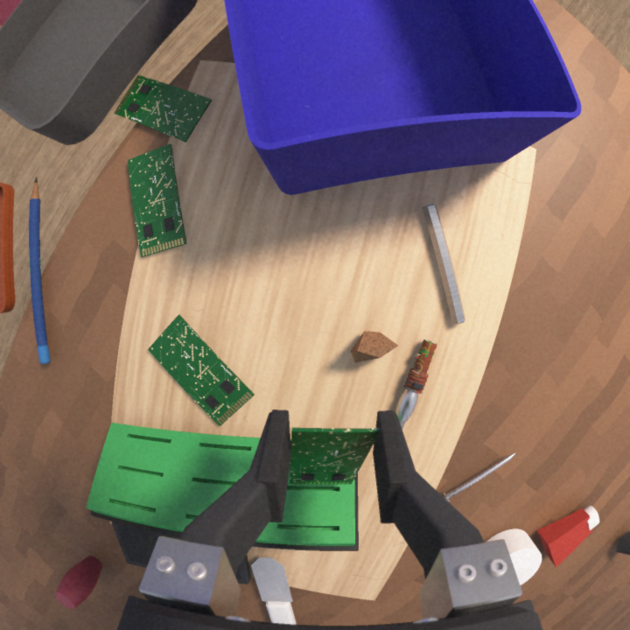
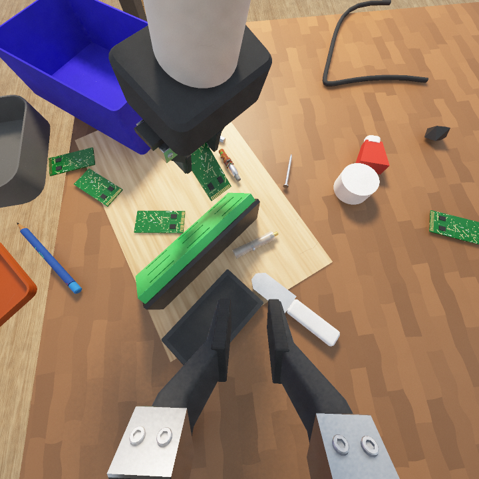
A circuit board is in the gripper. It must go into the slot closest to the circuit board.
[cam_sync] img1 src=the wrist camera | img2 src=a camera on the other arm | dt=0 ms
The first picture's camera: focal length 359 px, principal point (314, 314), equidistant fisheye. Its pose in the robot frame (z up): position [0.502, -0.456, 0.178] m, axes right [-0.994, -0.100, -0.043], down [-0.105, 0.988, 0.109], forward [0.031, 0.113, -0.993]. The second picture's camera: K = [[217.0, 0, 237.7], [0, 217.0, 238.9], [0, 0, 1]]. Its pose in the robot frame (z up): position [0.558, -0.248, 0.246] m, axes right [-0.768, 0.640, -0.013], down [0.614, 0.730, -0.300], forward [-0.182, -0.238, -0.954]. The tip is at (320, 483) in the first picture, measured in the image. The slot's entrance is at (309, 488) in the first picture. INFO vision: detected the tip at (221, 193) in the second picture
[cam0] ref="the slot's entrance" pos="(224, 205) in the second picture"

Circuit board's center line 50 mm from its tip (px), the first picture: (332, 444)
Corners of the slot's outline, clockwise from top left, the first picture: (280, 485), (339, 486), (339, 491), (280, 489)
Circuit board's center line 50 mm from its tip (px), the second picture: (196, 152)
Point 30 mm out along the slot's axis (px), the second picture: (208, 184)
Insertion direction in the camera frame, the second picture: [0.55, 0.70, 0.45]
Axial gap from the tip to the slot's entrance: 12.5 mm
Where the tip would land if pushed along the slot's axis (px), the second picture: (227, 202)
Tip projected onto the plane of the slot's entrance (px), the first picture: (320, 489)
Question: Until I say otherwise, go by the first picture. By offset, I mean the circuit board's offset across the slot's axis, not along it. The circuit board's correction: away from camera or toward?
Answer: Away from the camera.
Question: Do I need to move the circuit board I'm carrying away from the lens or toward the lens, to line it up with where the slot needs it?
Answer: I need to move it away from the lens.
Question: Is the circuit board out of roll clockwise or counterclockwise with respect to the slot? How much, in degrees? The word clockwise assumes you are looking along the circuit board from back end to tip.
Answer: Counterclockwise, 2.7 degrees
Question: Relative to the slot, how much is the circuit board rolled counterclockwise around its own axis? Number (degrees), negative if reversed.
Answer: 2.7
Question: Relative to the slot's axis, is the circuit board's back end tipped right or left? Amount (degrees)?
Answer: Right, 5.7 degrees
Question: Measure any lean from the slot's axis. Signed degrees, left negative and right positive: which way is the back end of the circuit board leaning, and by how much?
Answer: +5.7°
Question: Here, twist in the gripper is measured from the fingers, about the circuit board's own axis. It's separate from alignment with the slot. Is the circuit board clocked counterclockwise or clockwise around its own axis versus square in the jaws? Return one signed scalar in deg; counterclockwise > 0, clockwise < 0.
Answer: 2.7
